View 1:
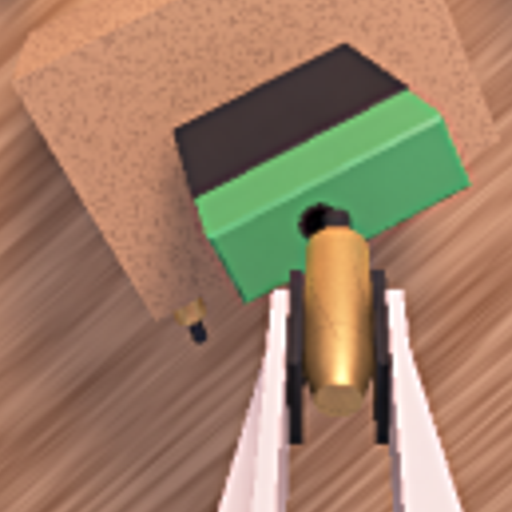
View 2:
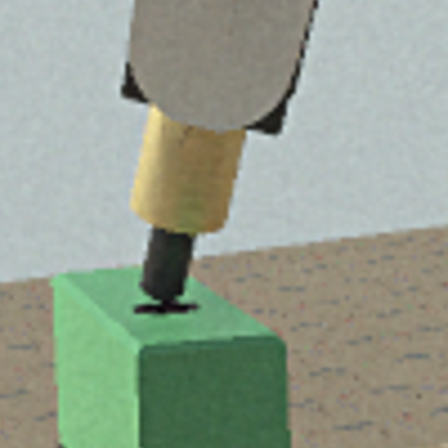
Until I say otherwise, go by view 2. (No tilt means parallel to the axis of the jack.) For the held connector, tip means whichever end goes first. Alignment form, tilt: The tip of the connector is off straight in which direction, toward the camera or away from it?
The tip is off straight by 16.0° away from the camera.
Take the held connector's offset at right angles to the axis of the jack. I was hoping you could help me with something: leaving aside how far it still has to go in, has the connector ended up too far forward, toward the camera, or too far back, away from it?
back
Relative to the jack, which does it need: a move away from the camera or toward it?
toward
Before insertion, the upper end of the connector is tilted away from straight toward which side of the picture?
Right
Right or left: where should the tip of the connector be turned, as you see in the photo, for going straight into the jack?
right
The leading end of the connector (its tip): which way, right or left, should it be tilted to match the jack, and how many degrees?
Right, 13.3°
